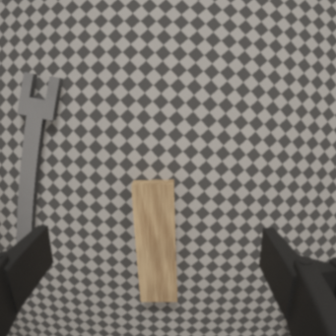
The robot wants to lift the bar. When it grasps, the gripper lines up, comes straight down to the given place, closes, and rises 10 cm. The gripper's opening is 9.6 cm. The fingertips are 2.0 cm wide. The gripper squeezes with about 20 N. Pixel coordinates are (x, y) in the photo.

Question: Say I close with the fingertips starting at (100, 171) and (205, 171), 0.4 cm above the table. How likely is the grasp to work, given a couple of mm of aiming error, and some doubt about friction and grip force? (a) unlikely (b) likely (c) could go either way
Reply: c
